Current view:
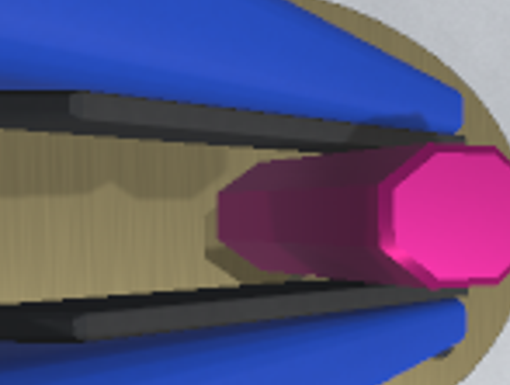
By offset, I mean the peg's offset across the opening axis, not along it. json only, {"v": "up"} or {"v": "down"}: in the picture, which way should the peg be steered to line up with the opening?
{"v": "down"}
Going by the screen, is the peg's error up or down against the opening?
The error is up on the screen.
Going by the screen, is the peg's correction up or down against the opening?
The correction is down on the screen.
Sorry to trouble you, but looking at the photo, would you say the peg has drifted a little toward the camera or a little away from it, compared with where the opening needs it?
toward
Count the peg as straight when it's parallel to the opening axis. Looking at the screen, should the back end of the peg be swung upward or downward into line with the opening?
upward
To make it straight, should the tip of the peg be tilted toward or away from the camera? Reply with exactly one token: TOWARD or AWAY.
TOWARD
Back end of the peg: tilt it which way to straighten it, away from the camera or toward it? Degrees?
Away from the camera, 4°
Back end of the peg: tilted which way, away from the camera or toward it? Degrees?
Toward the camera, 4°
